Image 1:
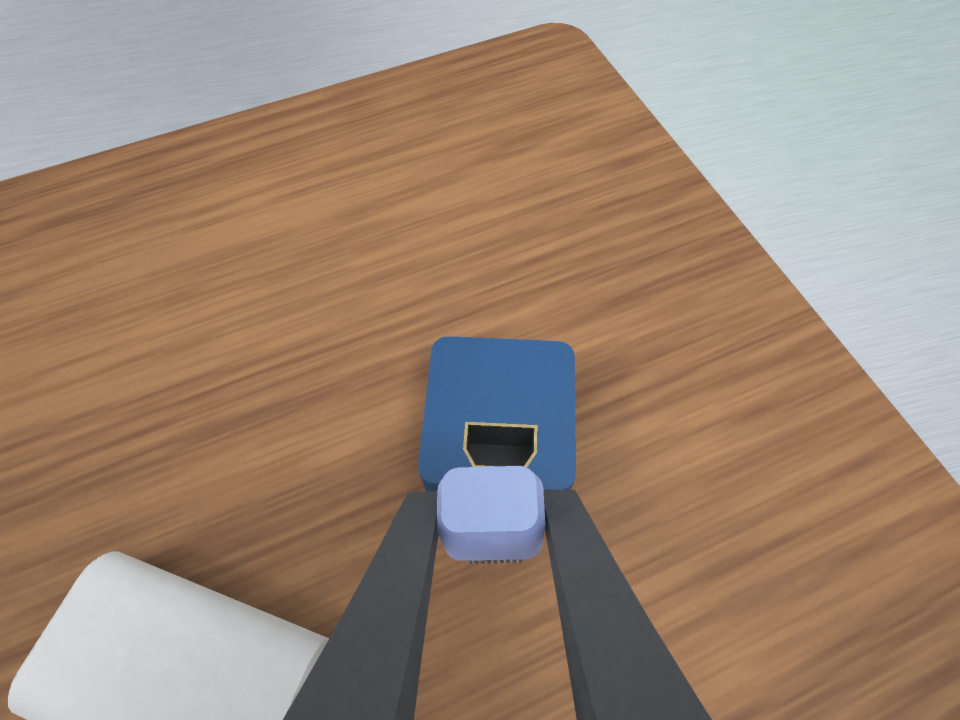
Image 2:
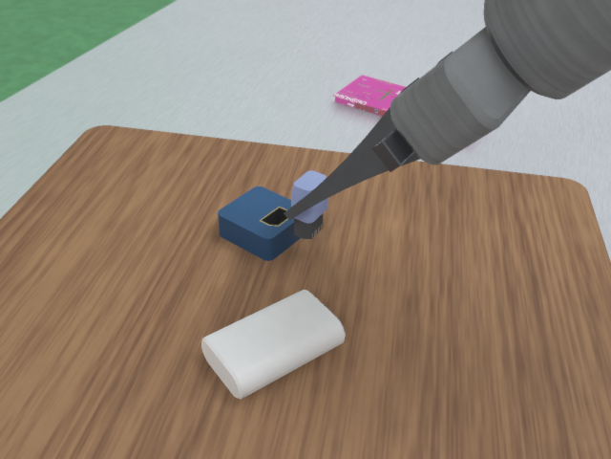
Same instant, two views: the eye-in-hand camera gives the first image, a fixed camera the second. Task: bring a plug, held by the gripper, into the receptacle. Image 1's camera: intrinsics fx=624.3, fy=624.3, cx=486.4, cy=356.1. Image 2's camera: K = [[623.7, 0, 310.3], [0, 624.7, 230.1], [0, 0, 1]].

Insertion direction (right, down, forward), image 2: [-0.03, 0.79, 0.61]

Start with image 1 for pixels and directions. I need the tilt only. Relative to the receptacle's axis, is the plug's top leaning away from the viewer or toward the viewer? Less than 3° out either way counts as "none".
none

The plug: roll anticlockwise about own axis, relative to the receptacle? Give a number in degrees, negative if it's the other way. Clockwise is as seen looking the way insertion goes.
+4

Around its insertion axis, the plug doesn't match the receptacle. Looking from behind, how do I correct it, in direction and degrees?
Clockwise by 4°

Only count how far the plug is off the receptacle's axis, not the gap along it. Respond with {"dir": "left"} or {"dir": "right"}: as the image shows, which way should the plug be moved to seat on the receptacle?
{"dir": "right"}
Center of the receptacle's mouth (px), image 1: (500, 446)
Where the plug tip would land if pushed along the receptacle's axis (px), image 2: (309, 232)

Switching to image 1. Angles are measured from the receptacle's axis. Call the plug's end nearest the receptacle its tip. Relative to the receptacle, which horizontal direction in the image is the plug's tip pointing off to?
Right
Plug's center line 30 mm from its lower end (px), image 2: (310, 186)
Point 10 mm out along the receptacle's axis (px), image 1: (500, 431)
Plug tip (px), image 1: (495, 540)
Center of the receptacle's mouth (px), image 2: (277, 217)
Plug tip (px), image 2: (309, 230)
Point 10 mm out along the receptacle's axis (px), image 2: (277, 203)
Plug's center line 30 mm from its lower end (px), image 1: (490, 504)
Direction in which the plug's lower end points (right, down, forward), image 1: [0.05, 0.48, 0.87]

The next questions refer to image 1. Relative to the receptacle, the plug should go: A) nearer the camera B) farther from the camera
B

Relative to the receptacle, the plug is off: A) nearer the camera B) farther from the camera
A
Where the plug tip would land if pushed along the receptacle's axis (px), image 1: (495, 541)

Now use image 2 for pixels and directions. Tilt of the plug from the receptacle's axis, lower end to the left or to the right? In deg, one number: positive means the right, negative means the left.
+1
